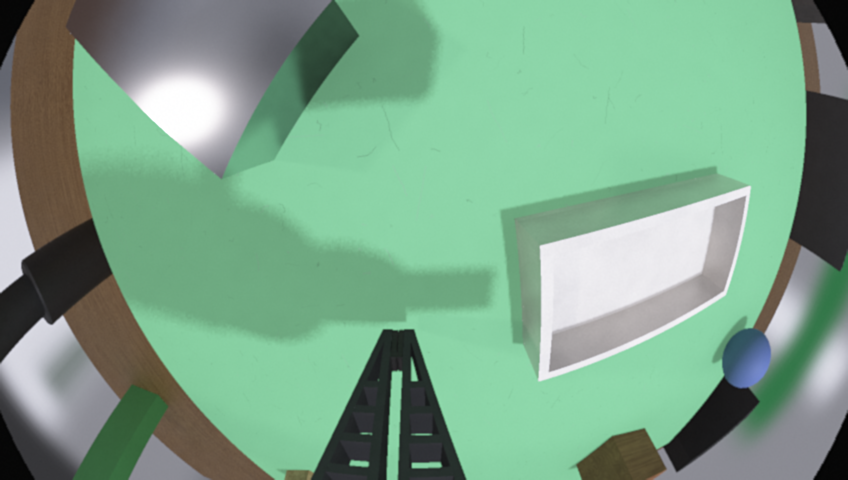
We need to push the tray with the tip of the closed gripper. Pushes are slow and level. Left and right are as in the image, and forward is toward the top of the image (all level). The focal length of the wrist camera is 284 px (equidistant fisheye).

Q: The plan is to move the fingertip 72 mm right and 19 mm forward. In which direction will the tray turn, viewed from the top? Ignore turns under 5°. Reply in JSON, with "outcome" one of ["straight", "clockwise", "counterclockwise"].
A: {"outcome": "straight"}

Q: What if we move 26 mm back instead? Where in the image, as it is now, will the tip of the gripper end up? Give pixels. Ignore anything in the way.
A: [401, 380]

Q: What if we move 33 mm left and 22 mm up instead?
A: [293, 376]
